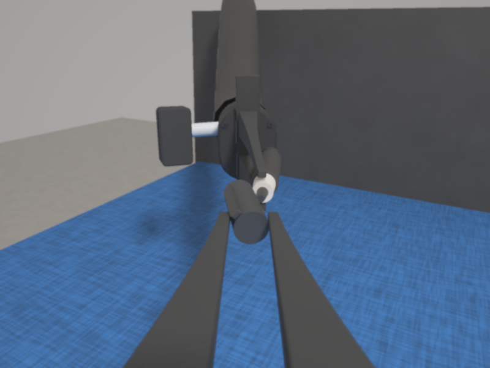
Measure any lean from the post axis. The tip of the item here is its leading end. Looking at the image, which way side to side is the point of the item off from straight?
Left

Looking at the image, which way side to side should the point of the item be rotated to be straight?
Right

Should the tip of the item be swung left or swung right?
It should be swung right.

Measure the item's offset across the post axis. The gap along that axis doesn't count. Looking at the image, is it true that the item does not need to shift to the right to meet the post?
No

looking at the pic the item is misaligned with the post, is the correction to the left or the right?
to the right

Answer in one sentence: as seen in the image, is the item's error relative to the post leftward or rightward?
Its error is leftward.
